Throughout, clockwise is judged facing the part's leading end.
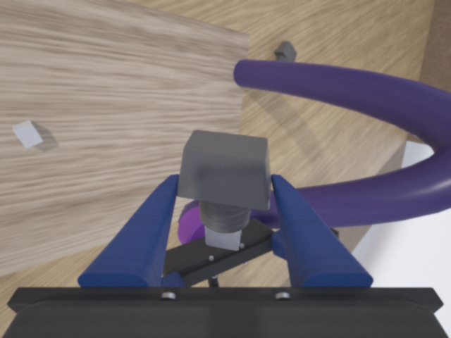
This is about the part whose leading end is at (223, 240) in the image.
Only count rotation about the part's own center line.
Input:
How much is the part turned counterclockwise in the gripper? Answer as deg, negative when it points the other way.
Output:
11
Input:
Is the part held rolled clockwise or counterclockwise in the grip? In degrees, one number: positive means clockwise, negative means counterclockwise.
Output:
-11
